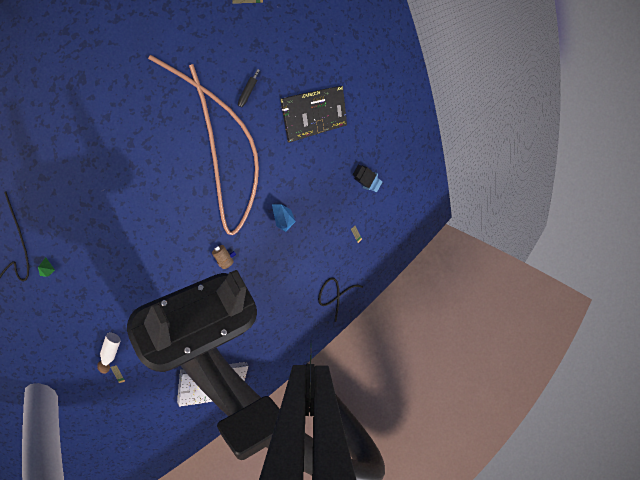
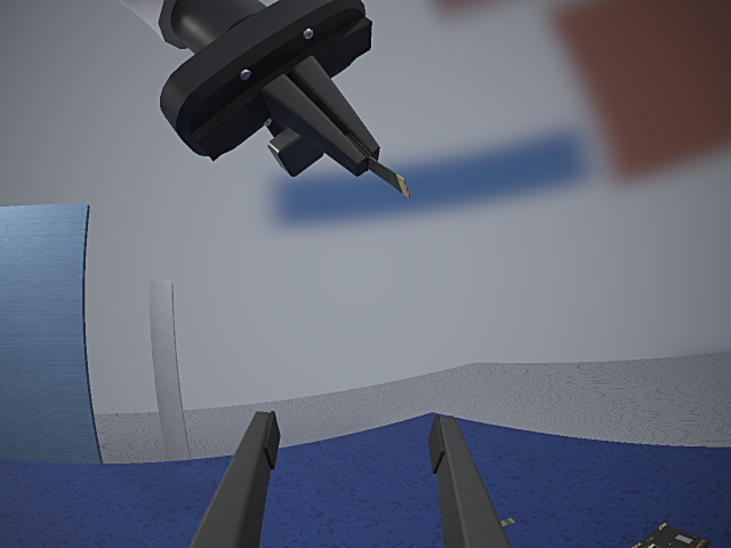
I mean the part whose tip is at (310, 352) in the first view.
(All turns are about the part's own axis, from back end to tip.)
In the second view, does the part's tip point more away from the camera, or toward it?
Toward
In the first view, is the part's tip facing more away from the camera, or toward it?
Away
